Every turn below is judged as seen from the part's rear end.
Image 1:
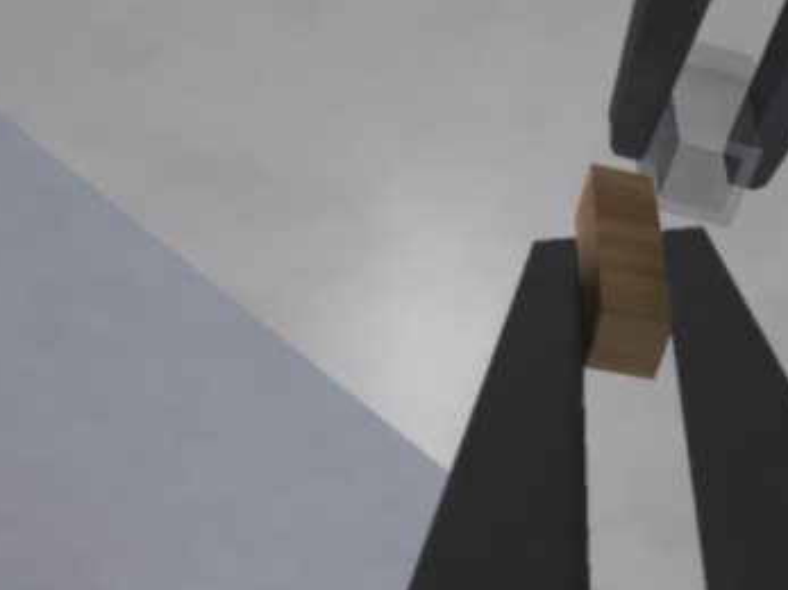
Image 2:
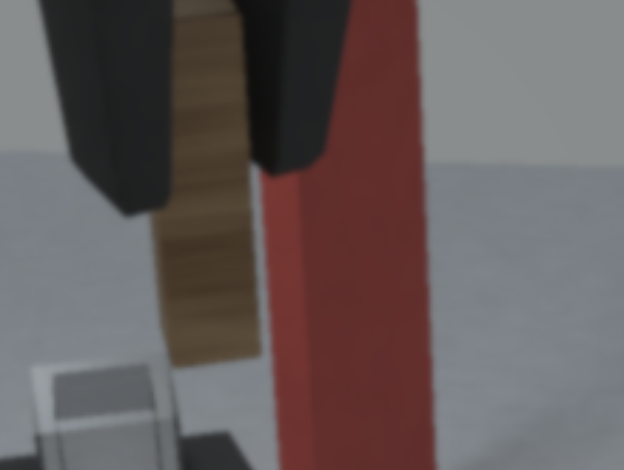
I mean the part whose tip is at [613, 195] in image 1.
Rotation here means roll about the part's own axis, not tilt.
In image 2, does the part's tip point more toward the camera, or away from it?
away

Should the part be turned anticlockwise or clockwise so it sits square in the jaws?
anticlockwise

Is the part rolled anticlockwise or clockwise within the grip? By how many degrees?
19° clockwise
